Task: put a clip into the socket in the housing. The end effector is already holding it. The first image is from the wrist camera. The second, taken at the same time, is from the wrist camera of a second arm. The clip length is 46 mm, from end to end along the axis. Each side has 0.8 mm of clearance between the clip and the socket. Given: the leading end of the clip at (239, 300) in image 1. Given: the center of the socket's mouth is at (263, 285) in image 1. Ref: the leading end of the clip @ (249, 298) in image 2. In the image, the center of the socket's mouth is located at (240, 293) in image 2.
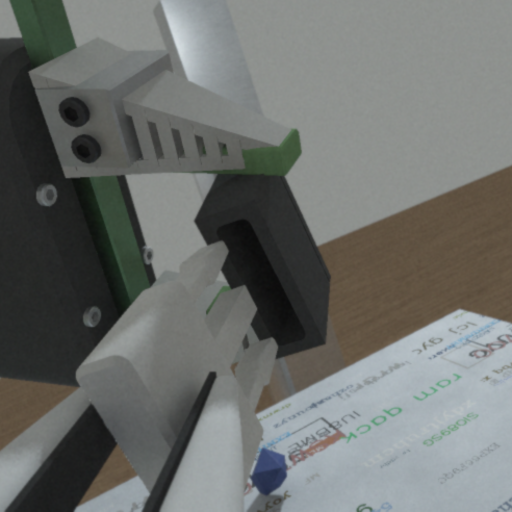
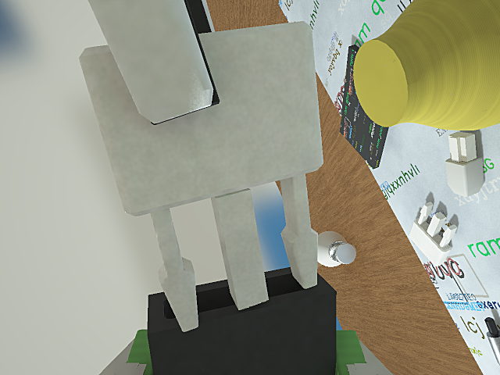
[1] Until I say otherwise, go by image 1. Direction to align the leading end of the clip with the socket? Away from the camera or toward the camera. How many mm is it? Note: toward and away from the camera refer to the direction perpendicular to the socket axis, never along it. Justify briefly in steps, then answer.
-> Image 1: tip at (239, 300), socket at (263, 285)
Image 2: tip at (249, 298), socket at (240, 293)
Let g be the gap along the axis, d the offset away from image 1's camera, and s the offset to the right in image 1
s ≈ -3.8 mm
In image 1 it looks 3.9 mm out along the axis: 0.55 g + 0.83 d + 0.02 s = 3.9
In image 2 it looks -1.1 mm out along the axis: 0.85 g - 0.22 d + 0.47 s = -1.1
Solving: g = 1.7 mm, d = 3.6 mm
Answer: 3.6 mm toward
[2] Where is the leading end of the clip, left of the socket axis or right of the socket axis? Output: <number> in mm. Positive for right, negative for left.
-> -3.8
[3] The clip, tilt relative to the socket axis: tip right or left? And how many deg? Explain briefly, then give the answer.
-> Tip at (239, 300)
30 mm back along its center line: (191, 391)
If it were straight, that would be at (208, 404)
The difference has a component of 20.4 px left
At about 6.31 px/mm, that's 20.4 / 6.31 = 3.2 mm
Its tail end leans asin(3.2 / 30) = 6° that way, so its tip points right
Answer: 6 deg right
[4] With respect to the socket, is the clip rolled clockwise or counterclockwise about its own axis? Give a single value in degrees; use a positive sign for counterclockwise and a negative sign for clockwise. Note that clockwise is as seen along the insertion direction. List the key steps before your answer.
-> Across its tip, its midline runs from (210, 244) to (266, 352)
Matched to the socket, that would run from (212, 243) to (264, 352)
So it's rolled about 2° counterclockwise
Answer: 2
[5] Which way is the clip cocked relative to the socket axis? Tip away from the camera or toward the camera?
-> away
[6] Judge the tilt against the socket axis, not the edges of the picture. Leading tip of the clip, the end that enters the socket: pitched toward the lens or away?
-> Away
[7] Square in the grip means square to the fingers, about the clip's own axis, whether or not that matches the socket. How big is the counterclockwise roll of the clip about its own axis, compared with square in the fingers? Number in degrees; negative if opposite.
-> 23
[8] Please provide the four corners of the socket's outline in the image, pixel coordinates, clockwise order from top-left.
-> (213, 228), (247, 216), (308, 337), (277, 347)
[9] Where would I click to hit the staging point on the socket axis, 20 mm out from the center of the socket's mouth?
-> (247, 347)
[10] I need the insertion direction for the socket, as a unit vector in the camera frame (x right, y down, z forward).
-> [0.01, -0.44, 0.90]
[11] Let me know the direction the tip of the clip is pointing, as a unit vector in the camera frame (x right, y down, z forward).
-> [0.09, -0.36, 0.93]
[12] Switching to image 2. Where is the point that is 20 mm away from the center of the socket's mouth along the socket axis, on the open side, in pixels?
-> (233, 199)
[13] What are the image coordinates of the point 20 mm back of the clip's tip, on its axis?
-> (231, 200)
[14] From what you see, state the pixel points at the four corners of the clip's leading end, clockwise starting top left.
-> (178, 312), (304, 270), (318, 284), (182, 332)
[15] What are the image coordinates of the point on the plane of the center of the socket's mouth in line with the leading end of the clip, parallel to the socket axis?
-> (249, 306)
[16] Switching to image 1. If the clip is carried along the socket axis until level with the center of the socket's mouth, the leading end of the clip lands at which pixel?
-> (240, 295)
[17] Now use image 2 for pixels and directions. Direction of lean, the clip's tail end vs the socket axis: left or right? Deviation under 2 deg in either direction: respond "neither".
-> left
